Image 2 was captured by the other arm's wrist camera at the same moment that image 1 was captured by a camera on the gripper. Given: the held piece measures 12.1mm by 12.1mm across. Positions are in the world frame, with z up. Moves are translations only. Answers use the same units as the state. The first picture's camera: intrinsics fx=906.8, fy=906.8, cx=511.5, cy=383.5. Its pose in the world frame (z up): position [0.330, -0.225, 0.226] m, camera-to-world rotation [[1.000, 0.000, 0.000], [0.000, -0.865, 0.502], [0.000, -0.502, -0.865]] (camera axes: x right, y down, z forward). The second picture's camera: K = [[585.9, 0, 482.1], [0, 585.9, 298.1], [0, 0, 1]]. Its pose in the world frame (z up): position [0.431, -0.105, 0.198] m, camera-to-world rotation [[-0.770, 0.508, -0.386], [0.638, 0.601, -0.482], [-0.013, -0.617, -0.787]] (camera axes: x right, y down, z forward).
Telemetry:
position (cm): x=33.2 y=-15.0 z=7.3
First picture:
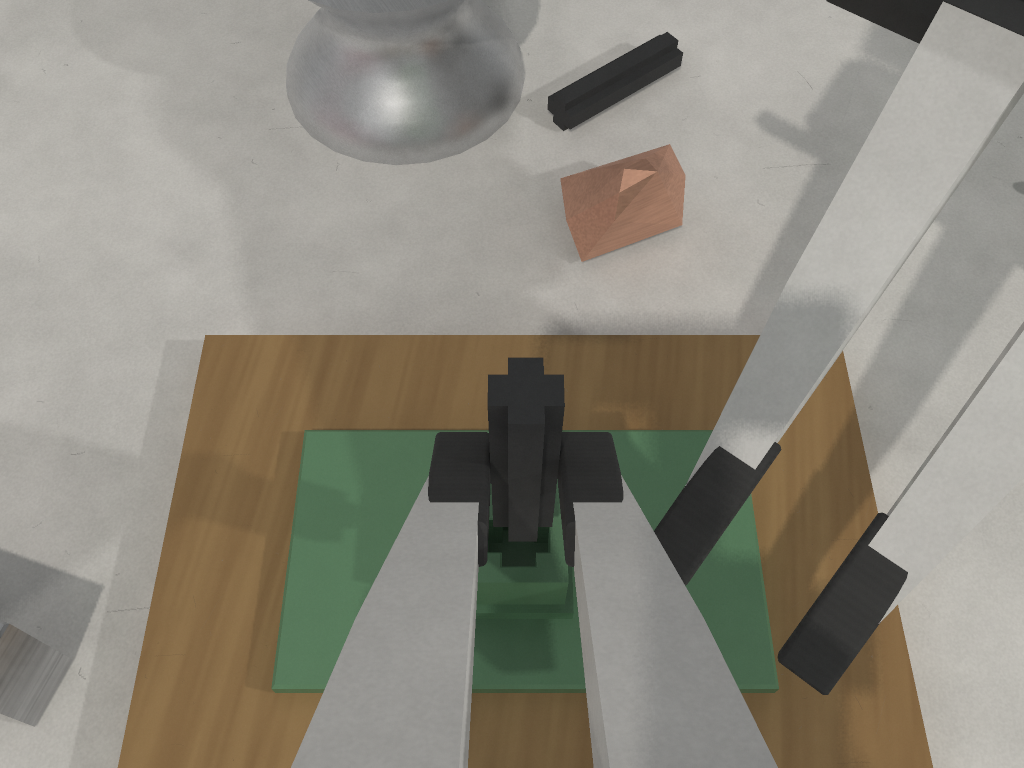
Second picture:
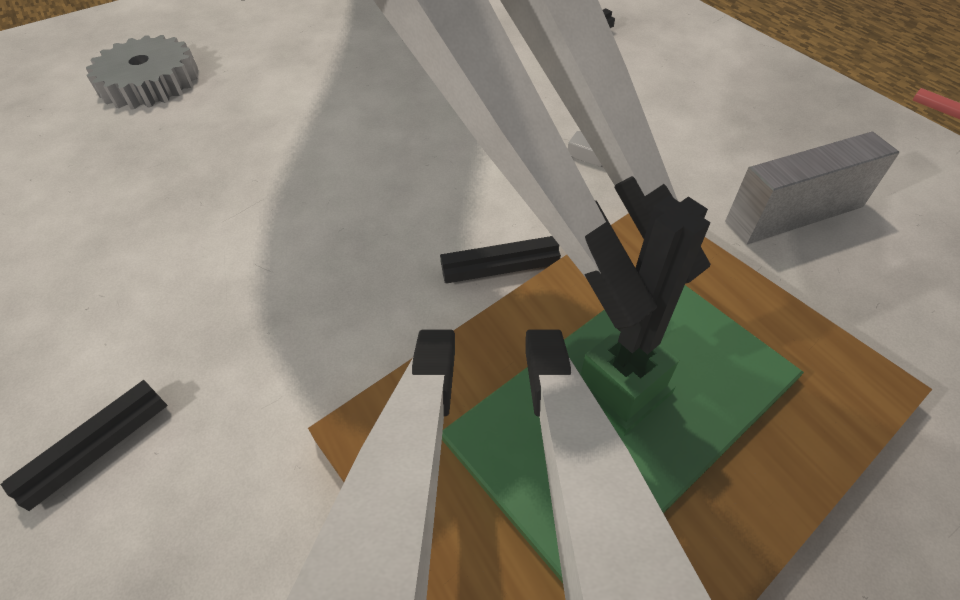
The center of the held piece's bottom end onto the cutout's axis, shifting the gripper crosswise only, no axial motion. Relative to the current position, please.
x=-0.1 y=0.0 z=0.0
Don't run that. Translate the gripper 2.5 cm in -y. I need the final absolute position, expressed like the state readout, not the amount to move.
x=33.2 y=-17.5 z=7.3
